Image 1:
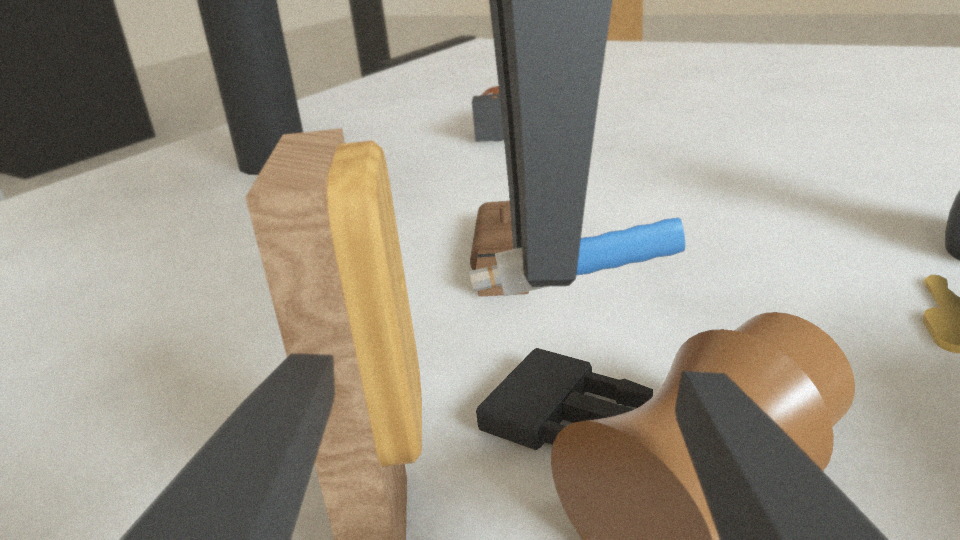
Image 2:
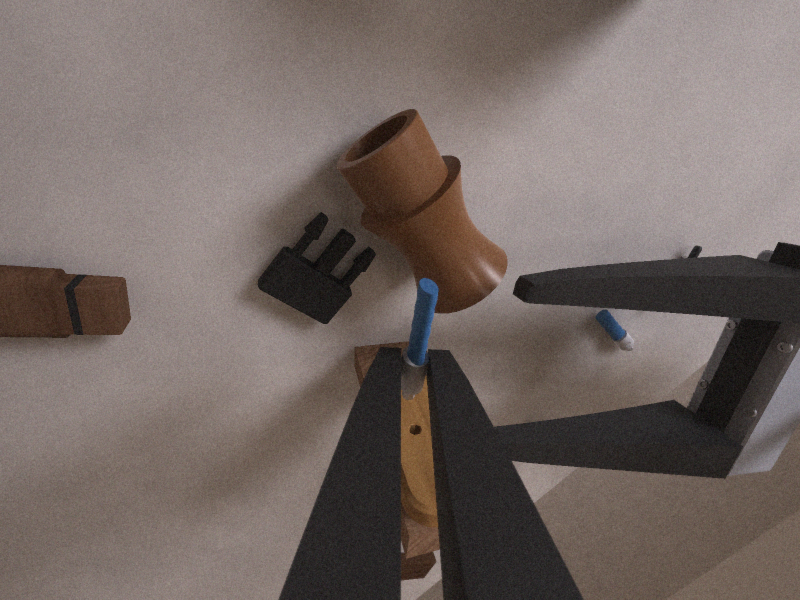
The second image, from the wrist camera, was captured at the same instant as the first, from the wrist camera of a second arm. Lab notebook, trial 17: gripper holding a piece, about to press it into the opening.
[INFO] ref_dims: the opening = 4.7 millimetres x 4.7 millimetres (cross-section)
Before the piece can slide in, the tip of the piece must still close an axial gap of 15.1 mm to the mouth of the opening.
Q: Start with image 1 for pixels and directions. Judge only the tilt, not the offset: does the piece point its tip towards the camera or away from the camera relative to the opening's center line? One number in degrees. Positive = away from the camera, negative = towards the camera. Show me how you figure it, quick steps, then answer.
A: If it were straight, the piece would be seen about 91° from end-on
It's seen about 88° from end-on
Its tail end leans 91 - 88 = 3° towards the camera, so its tip points away from the camera
Answer: 3

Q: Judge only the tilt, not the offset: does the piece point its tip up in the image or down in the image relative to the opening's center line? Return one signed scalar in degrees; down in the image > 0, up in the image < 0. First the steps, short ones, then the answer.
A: Tip at x=471, y=281
30 mm back along its center line: x=601, y=252
If it were straight, that would be at x=602, y=265
The difference has a component of 13.4 px up in the image
At about 4.44 px/mm, that's 13.4 / 4.44 = 3.0 mm
Its tail end leans asin(3.0 / 30) = 6° that way, so its tip points down in the image
Answer: 6

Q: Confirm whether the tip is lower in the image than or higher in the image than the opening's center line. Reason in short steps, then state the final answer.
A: Tip at x=471, y=281, opening at x=402, y=284
Gap along the axis ≈ 15.1 mm
Pushed straight in, it lands at x=404, y=289
Its miss has a component of 4.9 px down in the image
Scale that way ≈ 4.51 px/mm
Offset = 4.9 / 4.51 = 1.1 mm
Answer: Lower

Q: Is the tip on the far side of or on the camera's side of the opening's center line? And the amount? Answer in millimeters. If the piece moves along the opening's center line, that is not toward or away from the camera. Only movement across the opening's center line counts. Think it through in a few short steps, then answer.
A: Image 1: tip at x=471, y=281, opening at x=402, y=284
Image 2: tip at x=408, y=395, opening at x=415, y=429
Let g be the gap along the axis, d the offset away from image 1's camera, and s the offset downward in image 1
s ≈ 1.1 mm
In image 1 it looks 15.4 mm out along the axis: 1.0 g + 0.08 d = 15.4
In image 2 it looks -4.1 mm across the axis (right is positive): -1.0 d + 0.06 s = -4.1
Solving: g = 15.1 mm, d = 4.2 mm
Answer: Far side, 4.2 mm
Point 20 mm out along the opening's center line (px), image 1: x=493, y=273
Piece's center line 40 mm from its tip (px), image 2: x=424, y=308
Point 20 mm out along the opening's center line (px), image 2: x=420, y=389
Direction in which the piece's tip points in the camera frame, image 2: [-0.11, 0.80, 0.58]
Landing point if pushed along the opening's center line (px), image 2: x=404, y=424

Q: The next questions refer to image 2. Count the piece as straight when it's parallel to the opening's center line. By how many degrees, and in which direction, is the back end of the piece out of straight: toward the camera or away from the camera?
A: 6°, toward the camera

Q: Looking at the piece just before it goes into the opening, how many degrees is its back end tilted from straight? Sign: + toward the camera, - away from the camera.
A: +6°
